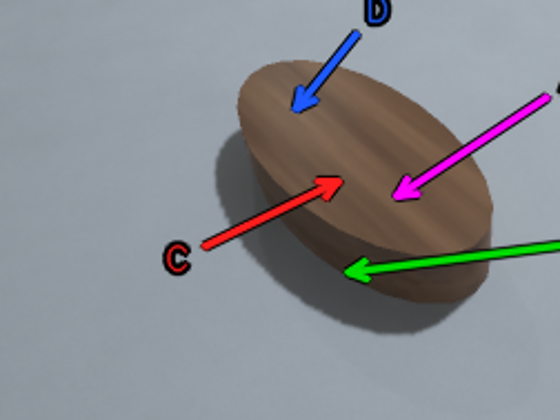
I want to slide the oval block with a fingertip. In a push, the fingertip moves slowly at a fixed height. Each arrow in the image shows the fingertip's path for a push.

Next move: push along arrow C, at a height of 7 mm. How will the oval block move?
It slides along with almost no turn.
